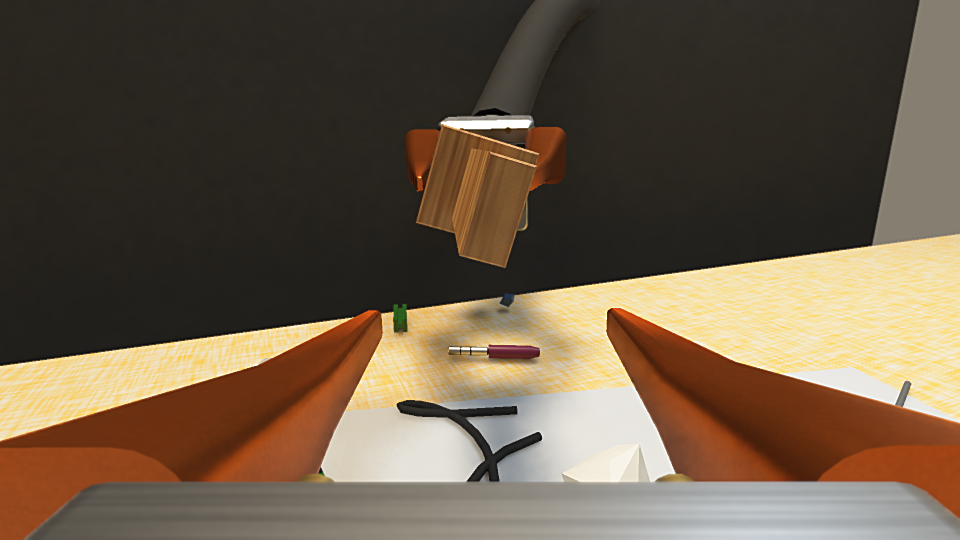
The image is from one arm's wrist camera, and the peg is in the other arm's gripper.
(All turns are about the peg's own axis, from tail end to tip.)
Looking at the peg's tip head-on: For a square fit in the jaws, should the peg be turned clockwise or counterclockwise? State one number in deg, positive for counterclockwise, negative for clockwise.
17
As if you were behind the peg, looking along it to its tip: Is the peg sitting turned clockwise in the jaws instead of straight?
No
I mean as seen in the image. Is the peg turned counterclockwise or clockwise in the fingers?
Clockwise
